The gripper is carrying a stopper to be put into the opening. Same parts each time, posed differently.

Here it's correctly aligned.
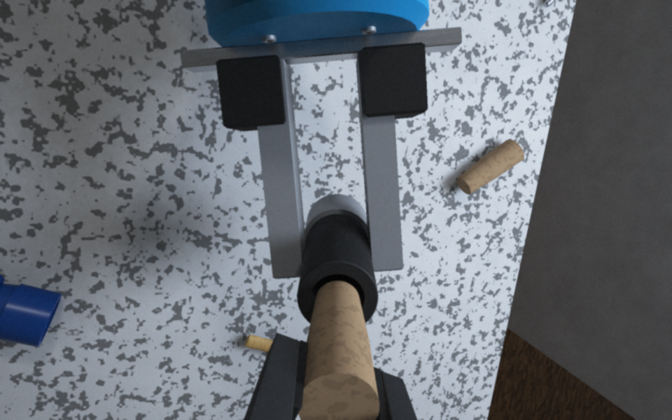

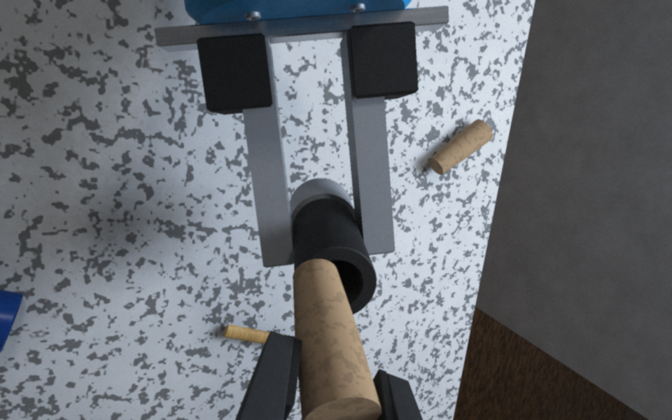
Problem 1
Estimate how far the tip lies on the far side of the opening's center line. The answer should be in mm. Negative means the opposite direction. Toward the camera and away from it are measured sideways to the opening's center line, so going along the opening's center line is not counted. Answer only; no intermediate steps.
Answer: -5.6
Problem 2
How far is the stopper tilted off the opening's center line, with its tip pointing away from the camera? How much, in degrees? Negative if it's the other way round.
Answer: -16
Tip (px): [315, 275]

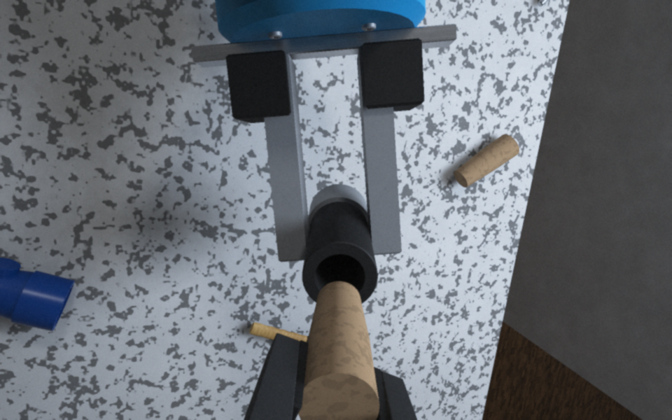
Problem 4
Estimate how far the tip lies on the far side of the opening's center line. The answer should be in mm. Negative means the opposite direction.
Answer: 2.2
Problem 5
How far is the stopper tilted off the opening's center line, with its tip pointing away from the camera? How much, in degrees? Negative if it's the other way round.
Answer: 0
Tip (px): [338, 300]

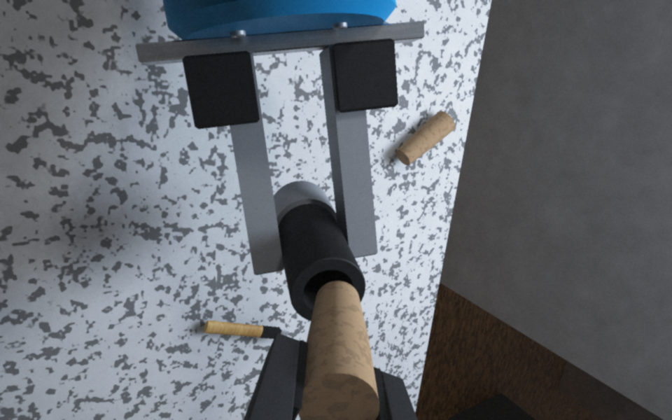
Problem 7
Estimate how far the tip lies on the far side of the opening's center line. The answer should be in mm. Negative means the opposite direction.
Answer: -2.2
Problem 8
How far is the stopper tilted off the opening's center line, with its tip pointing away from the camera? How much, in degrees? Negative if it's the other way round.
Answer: 9
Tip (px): [337, 300]

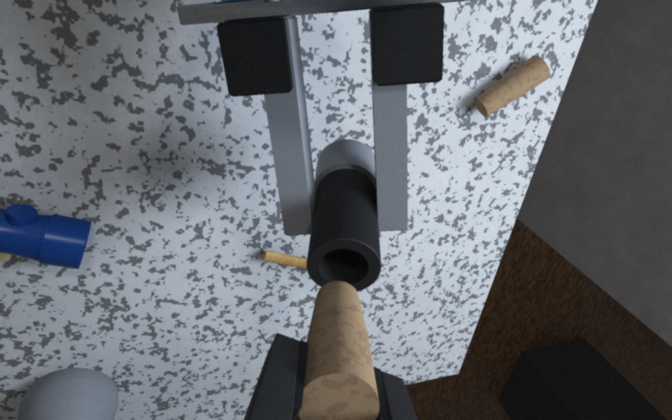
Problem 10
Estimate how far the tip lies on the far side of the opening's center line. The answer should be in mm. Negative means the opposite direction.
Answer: -0.8
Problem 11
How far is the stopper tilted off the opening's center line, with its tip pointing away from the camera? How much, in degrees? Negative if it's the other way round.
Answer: 17
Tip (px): [337, 300]

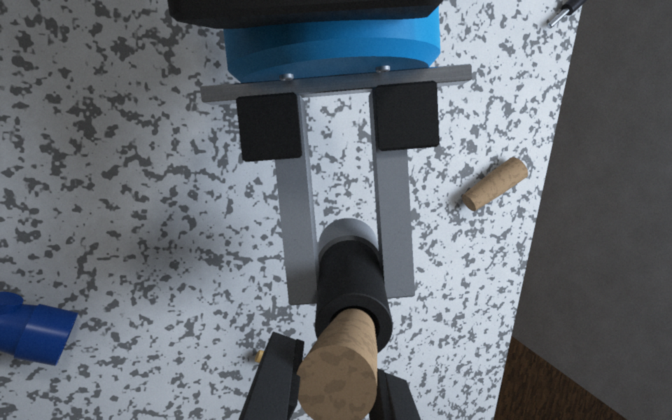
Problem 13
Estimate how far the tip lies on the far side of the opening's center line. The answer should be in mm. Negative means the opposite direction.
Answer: -2.4
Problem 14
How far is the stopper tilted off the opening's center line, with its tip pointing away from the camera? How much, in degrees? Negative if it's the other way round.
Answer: 19
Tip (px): [353, 330]

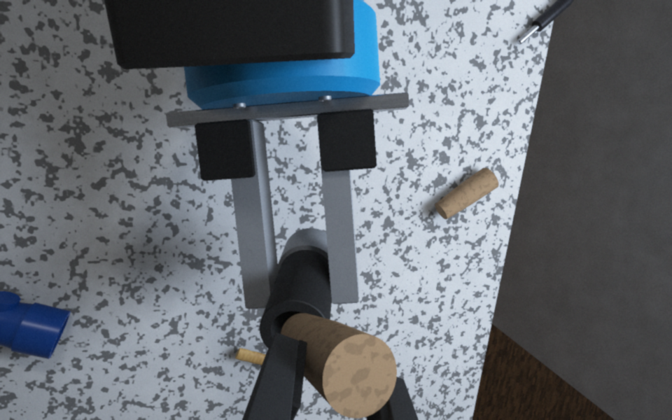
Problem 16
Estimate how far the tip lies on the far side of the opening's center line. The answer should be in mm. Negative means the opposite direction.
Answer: -13.8
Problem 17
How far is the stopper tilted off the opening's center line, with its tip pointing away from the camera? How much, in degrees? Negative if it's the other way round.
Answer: 27
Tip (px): [301, 335]
